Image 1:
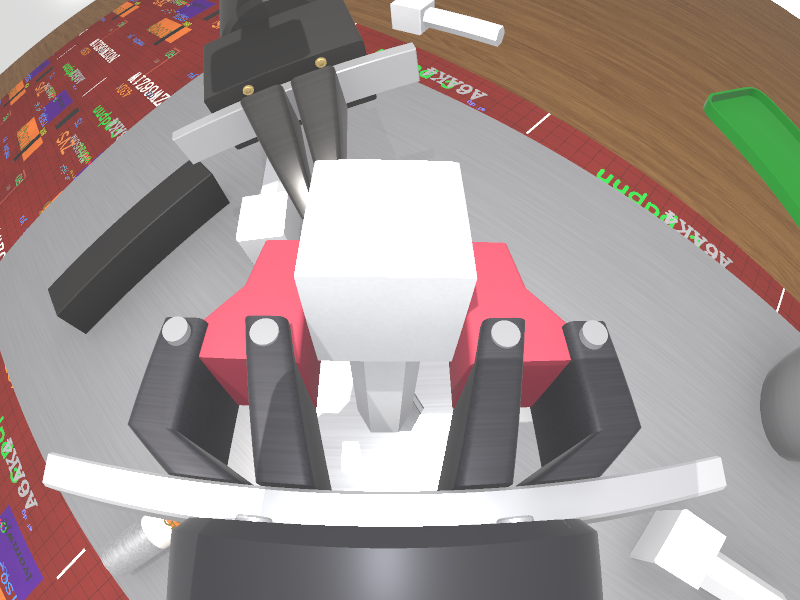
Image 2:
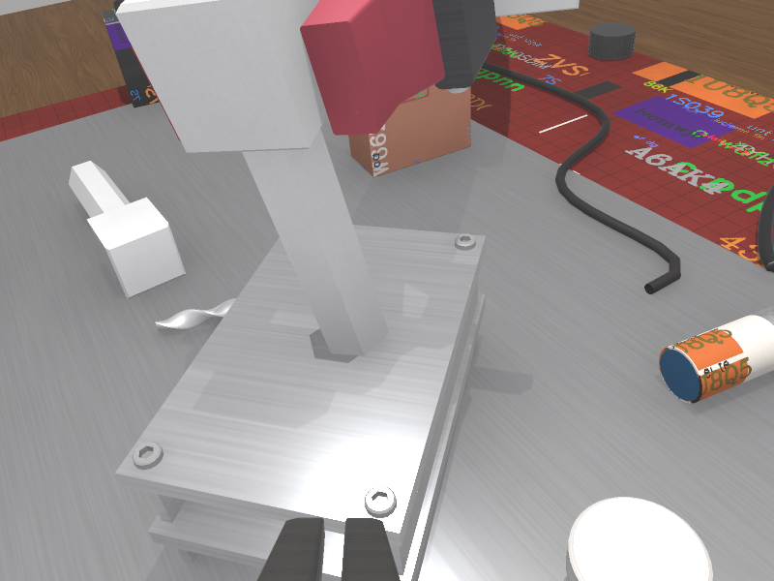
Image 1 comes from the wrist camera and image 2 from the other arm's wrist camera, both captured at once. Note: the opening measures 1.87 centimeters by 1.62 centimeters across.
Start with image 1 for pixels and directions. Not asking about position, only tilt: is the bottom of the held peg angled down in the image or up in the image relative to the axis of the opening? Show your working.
Bottom at (384, 410)
50 mm back along its center line: (384, 342)
If it were straight, that would be at (363, 370)
The difference has a component of 28.4 px up in the image
At about 4.02 px/mm, that's 28.4 / 4.02 = 7.1 mm
Its top leans asin(7.1 / 50) = 8° that way, so its bottom points down in the image
Answer: Down
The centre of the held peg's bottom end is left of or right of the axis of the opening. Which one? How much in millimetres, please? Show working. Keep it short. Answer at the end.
Bottom at (384, 410), opening at (397, 408)
Gap along the axis ≈ 2.8 mm
Pushed straight in, it lands at (385, 411)
Its miss has a component of 11.9 px left
Scale that way ≈ 2.86 px/mm
Offset = 11.9 / 2.86 = 4.2 mm
Answer: Left, 4.2 mm
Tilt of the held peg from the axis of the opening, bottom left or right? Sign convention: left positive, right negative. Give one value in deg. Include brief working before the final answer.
Bottom at (384, 410)
50 mm back along its center line: (384, 342)
If it were straight, that would be at (363, 370)
The difference has a component of 20.2 px right
At about 4.2 px/mm, that's 20.2 / 4.2 = 4.8 mm
Its top leans asin(4.8 / 50) = 6° that way, so its bottom points left
Answer: 6
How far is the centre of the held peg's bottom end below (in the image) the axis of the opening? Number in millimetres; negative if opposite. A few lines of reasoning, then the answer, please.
Bottom at (384, 410), opening at (397, 408)
Gap along the axis ≈ 2.8 mm
Pushed straight in, it lands at (385, 411)
Its miss has a component of 3.2 px down in the image
Scale that way ≈ 2.79 px/mm
Offset = 3.2 / 2.79 = 1.1 mm
Answer: 1.1
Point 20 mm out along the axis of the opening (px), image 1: (392, 396)
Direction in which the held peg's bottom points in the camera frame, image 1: [-0.03, 0.55, 0.83]
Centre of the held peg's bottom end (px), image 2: (356, 331)
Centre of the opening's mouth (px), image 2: (341, 339)
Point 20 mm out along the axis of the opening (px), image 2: (331, 280)
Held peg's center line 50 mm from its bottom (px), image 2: (297, 179)
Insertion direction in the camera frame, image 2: [0.09, 0.78, 0.62]
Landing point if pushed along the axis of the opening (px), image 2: (357, 338)
